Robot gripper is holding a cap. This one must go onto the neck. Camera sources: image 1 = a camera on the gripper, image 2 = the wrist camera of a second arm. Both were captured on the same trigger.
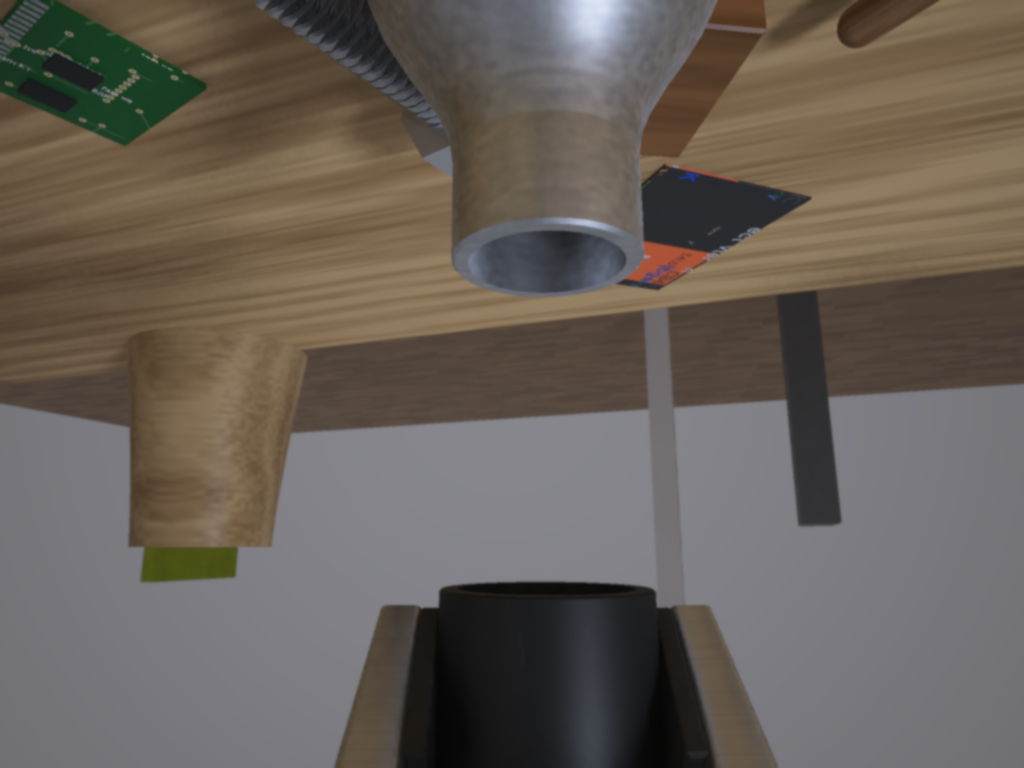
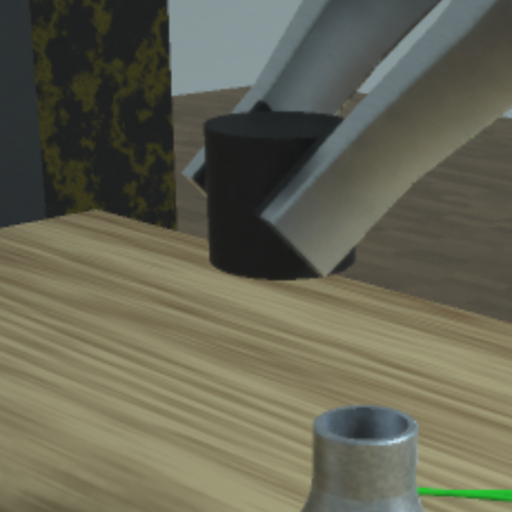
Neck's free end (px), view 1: (546, 265)
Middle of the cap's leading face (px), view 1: (546, 588)
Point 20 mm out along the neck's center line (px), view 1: (549, 433)
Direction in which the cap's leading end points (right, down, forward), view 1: [0.00, -0.98, 0.22]
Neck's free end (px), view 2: (365, 423)
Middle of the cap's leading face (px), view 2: (282, 260)
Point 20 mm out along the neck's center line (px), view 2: (367, 333)
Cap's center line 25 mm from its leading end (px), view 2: (280, 129)
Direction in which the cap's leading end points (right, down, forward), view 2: [-0.02, 0.90, 0.43]
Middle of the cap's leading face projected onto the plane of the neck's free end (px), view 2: (284, 438)
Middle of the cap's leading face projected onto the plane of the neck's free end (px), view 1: (542, 317)
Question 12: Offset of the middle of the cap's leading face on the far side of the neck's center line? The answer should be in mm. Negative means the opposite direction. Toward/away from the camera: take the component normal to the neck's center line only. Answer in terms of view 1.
19
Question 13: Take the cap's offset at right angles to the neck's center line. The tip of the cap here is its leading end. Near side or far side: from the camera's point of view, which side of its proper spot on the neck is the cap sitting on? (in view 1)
Far side
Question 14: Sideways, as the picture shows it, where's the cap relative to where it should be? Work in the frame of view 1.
Too far left
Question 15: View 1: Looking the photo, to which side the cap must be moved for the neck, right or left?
Right
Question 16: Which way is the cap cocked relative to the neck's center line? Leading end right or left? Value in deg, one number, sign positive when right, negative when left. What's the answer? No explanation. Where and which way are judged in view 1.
0
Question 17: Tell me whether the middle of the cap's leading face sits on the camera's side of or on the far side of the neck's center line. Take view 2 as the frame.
Camera's side
